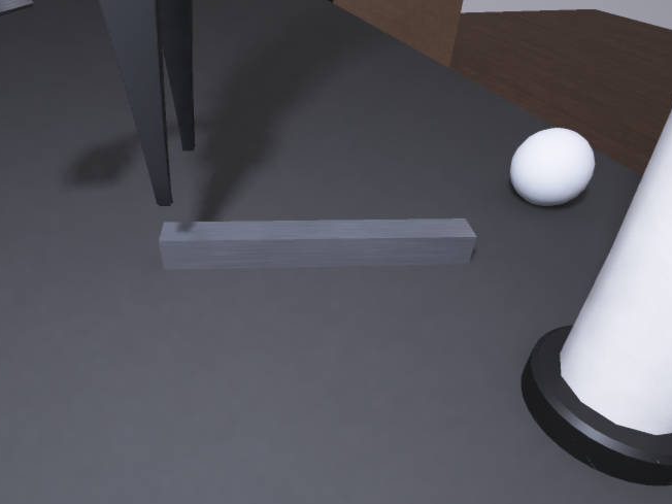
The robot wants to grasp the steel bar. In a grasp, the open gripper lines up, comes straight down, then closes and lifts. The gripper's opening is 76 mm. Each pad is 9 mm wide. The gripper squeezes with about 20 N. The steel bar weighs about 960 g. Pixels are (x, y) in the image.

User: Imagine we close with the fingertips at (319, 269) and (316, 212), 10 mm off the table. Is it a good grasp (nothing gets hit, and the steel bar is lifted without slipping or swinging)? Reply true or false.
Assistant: true
